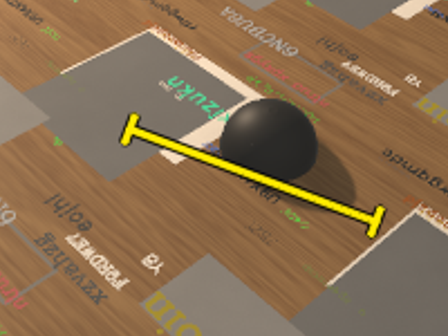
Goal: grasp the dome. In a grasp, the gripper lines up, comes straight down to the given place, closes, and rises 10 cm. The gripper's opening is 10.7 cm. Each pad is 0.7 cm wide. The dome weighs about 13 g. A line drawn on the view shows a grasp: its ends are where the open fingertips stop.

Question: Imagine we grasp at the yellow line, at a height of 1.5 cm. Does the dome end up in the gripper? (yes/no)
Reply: no
